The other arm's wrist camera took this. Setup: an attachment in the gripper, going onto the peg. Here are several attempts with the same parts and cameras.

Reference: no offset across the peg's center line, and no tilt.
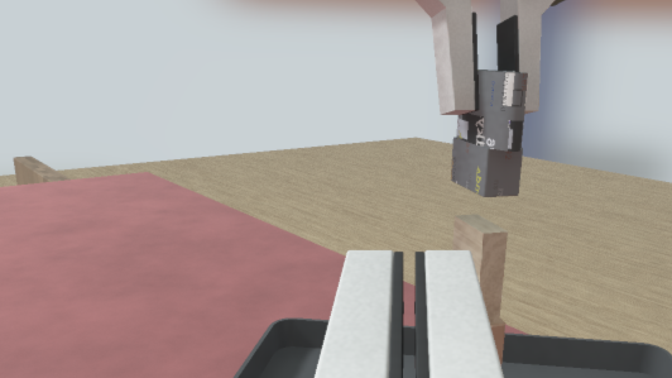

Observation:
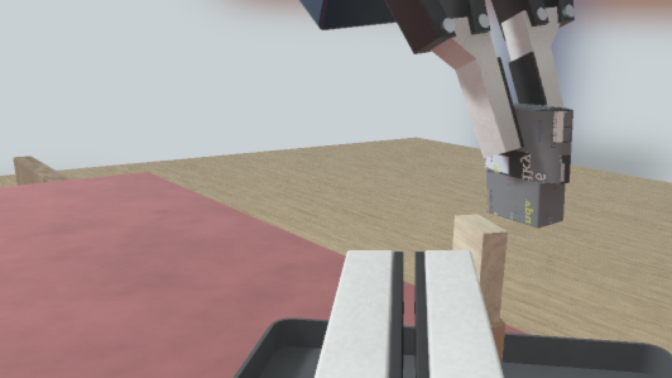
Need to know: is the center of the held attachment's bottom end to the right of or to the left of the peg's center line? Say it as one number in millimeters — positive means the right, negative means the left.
16
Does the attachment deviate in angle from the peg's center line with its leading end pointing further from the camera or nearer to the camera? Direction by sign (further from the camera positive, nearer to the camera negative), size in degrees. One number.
2
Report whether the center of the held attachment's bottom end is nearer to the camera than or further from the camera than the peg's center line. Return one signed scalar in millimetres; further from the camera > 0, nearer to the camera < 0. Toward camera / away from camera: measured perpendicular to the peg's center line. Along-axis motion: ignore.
10
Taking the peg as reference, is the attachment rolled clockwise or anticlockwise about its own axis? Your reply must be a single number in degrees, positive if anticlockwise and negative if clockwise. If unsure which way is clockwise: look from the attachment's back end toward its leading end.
15
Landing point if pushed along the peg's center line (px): [523, 219]
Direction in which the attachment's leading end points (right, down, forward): [0.03, 0.95, 0.32]

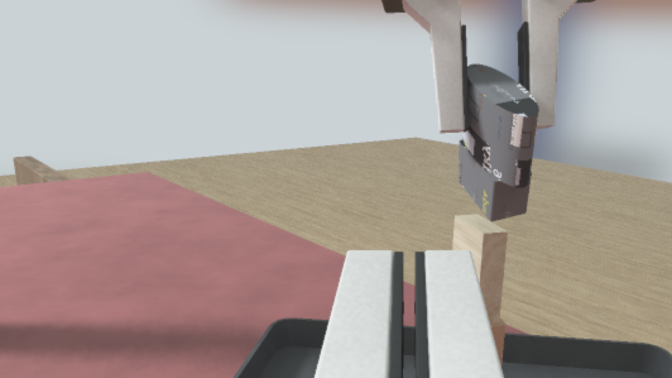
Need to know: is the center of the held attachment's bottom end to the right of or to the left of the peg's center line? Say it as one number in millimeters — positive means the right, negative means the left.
3
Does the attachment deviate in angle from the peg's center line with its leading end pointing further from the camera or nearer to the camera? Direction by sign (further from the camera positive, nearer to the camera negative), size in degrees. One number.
22
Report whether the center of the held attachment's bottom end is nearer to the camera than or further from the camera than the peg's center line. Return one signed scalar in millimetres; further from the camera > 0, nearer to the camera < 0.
-5
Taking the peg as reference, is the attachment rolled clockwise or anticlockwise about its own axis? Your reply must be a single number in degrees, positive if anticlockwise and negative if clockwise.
0
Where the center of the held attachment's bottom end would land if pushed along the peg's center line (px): [487, 227]
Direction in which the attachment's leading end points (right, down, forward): [0.01, 0.78, 0.63]

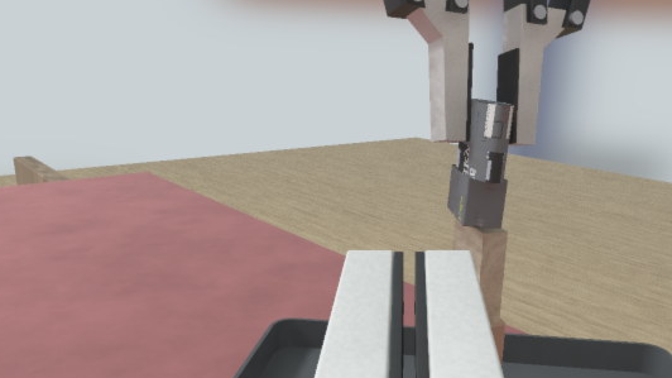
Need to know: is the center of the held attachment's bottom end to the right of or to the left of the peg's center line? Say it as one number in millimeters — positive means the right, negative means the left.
-3
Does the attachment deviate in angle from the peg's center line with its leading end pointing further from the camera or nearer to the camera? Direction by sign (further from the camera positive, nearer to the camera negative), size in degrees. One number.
-2
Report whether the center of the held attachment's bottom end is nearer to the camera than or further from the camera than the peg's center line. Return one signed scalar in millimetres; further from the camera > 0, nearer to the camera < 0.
-4
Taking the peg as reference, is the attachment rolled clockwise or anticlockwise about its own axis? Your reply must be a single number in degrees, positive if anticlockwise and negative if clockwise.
-13
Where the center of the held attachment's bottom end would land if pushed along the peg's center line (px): [471, 226]
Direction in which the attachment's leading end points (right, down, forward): [-0.10, 0.96, 0.26]

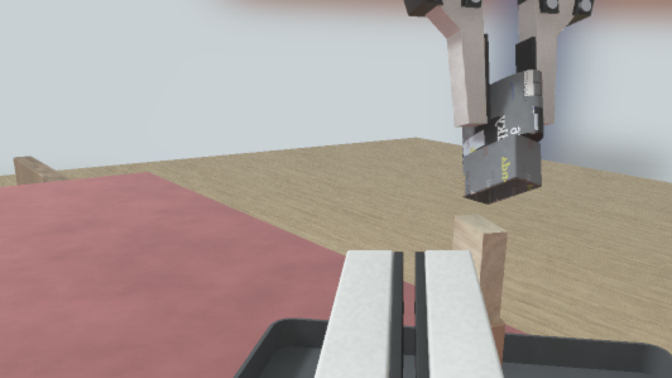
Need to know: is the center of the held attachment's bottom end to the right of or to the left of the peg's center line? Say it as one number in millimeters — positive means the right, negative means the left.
7
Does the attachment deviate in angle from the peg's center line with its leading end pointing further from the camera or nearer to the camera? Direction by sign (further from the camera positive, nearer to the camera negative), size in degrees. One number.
-32
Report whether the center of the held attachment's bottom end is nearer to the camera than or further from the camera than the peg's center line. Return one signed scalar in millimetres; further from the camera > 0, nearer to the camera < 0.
3
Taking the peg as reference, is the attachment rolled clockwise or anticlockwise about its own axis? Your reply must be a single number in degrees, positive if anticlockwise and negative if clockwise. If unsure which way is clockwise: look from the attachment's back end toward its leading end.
14
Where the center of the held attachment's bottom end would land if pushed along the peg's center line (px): [498, 222]
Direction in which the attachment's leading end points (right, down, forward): [-0.03, 0.96, -0.27]

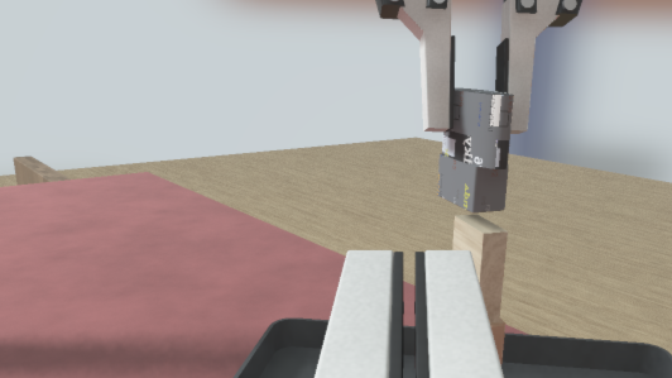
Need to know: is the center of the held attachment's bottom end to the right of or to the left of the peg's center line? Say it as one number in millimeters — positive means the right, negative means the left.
-4
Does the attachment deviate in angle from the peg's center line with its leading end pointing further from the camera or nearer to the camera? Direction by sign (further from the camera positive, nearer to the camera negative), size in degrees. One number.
0
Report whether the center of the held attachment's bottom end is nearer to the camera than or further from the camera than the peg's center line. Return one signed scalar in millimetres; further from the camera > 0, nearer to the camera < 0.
6
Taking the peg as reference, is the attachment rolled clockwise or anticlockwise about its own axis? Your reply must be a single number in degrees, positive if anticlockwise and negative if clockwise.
4
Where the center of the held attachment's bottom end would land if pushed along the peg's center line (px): [468, 218]
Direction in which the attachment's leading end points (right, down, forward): [-0.04, 0.96, 0.29]

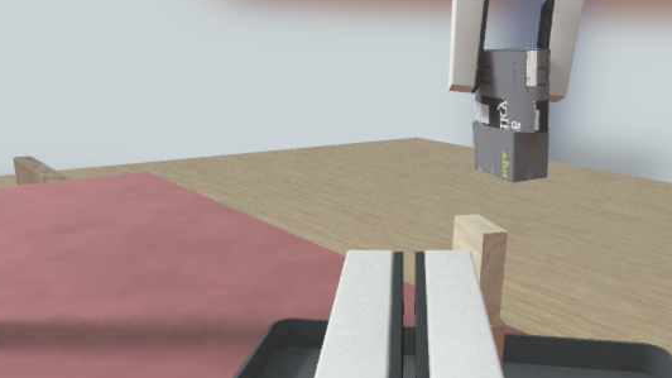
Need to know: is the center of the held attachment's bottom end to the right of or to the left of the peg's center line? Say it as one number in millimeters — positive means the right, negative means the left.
8
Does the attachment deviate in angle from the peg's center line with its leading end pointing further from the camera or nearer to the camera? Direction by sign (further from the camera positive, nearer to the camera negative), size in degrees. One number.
3
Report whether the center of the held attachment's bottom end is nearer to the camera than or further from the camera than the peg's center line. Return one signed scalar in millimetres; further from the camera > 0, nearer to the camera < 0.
-4
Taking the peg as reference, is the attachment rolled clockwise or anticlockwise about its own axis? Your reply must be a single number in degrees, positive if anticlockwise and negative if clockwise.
2
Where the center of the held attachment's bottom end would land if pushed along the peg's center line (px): [503, 228]
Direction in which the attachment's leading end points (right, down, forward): [0.04, 0.95, 0.32]
